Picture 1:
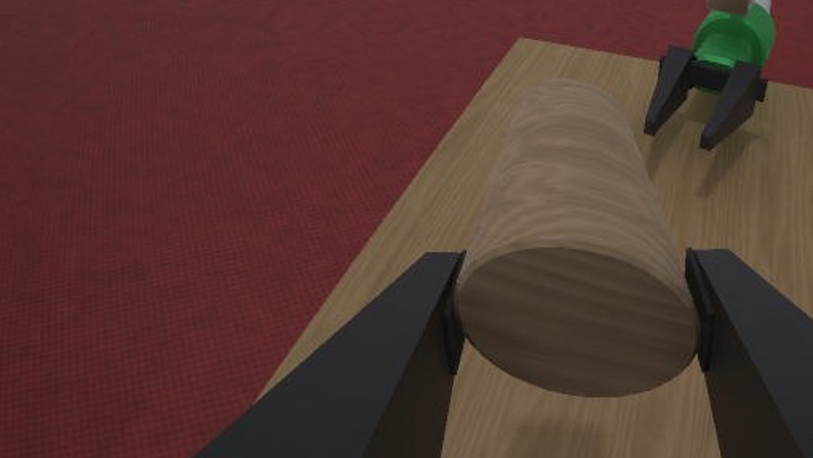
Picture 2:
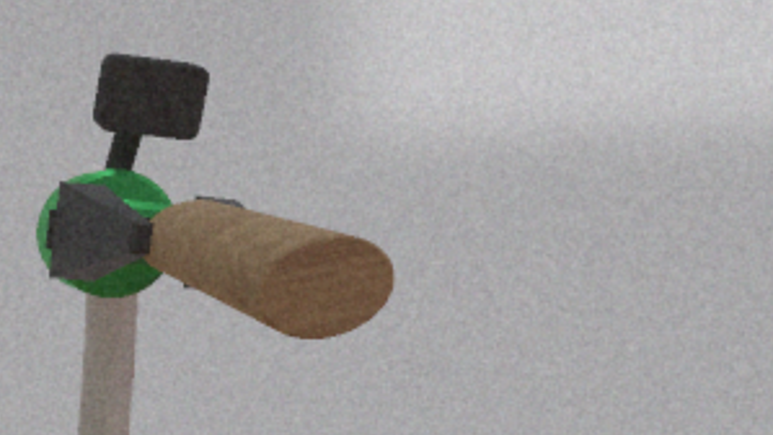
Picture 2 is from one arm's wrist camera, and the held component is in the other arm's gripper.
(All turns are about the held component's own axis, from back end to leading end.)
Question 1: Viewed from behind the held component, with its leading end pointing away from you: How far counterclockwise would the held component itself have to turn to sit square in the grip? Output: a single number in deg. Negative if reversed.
19.0

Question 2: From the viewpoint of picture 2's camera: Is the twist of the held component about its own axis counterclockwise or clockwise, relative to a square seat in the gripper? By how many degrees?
counterclockwise, 19.0°

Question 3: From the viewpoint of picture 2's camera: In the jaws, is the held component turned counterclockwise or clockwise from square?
counterclockwise
